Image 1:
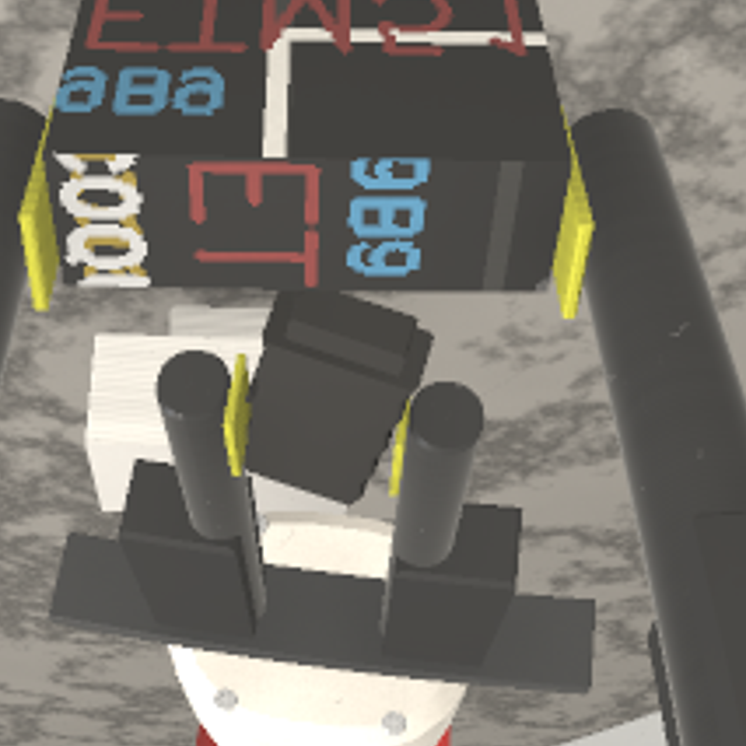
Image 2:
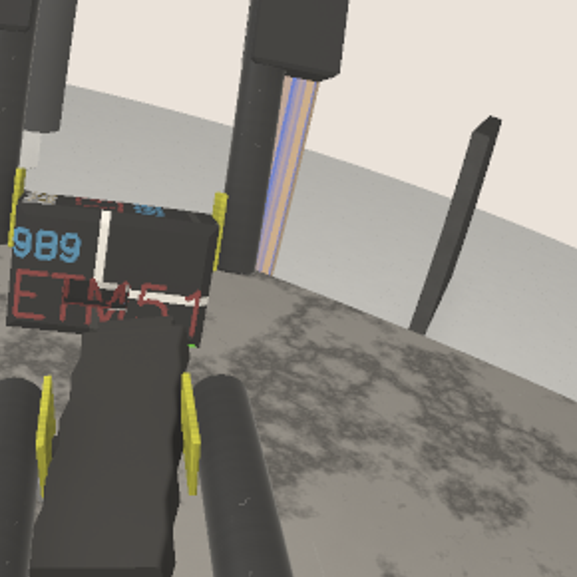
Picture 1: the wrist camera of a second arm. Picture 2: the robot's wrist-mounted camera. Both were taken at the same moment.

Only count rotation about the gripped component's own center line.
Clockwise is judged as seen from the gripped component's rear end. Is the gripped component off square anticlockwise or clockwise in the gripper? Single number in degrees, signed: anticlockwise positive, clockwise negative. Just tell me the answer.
10
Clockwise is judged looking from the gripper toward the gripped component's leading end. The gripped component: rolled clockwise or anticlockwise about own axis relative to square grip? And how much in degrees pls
10° anticlockwise
